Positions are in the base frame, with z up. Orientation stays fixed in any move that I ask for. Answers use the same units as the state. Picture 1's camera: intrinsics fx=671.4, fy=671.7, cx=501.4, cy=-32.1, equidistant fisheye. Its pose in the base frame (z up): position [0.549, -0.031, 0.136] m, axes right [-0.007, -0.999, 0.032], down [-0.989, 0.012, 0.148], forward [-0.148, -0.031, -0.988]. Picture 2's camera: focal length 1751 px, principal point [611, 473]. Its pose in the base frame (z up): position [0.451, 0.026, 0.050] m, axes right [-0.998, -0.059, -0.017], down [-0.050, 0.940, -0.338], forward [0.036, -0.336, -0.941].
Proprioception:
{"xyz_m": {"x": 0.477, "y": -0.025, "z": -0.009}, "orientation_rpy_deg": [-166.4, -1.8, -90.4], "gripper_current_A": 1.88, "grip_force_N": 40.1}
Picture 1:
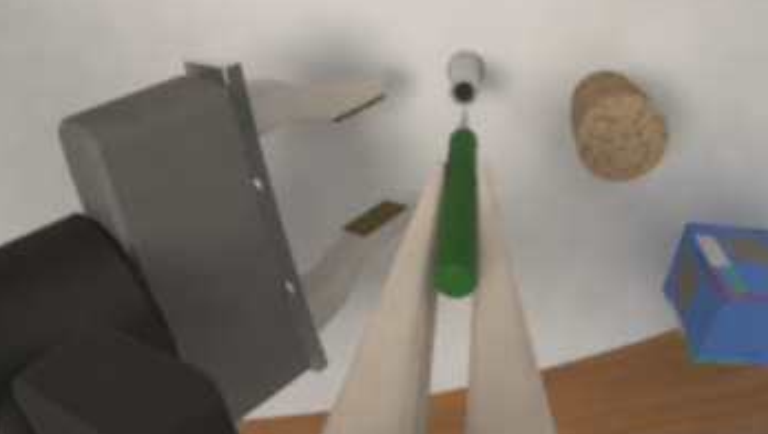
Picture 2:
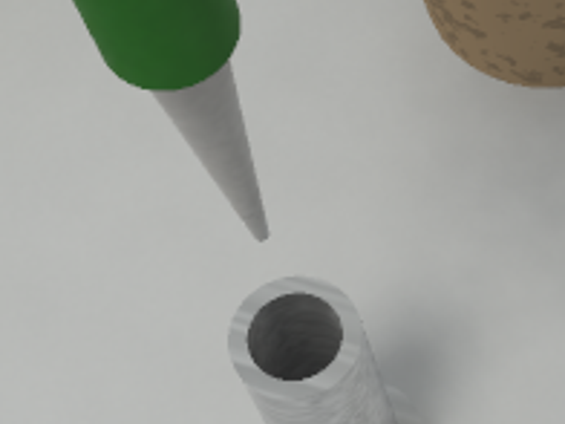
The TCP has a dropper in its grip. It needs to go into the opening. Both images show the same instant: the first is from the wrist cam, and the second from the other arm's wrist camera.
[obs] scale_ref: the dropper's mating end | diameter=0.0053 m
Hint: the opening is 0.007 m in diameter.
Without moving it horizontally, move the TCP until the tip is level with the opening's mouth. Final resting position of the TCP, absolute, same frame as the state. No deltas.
{"x": 0.477, "y": -0.025, "z": -0.024}
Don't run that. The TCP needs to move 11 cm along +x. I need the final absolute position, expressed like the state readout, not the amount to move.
{"x": 0.587, "y": -0.025, "z": -0.009}
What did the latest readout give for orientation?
[-166.4, -1.8, -90.4]
